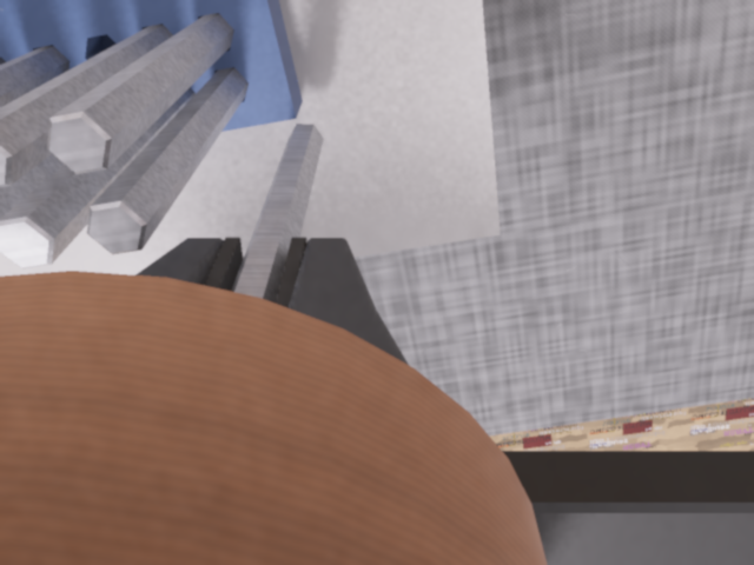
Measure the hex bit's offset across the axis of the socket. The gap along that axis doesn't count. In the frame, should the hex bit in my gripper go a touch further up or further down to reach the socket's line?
up
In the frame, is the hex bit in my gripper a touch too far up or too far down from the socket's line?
down
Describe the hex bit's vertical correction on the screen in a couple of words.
Move it up
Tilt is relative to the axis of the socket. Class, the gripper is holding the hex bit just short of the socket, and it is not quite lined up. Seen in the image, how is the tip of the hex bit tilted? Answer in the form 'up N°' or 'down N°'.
up 2°
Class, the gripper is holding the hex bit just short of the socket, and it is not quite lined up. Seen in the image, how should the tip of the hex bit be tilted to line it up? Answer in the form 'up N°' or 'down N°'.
down 2°
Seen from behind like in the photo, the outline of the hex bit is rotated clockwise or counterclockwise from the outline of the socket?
clockwise
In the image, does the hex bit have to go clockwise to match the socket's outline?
No.
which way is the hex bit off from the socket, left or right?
right
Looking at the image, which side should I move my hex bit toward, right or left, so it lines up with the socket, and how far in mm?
Left, 41 mm
